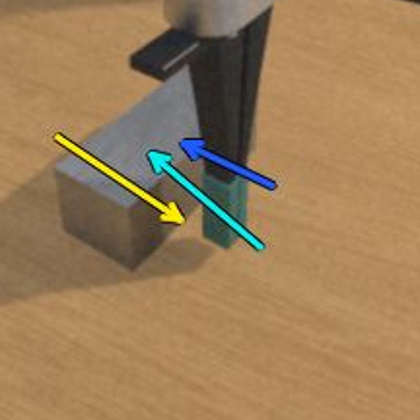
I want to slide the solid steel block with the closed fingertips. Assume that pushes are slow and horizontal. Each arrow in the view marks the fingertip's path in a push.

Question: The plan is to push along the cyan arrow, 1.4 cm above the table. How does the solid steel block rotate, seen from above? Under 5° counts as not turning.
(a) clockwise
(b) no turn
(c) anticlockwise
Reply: b
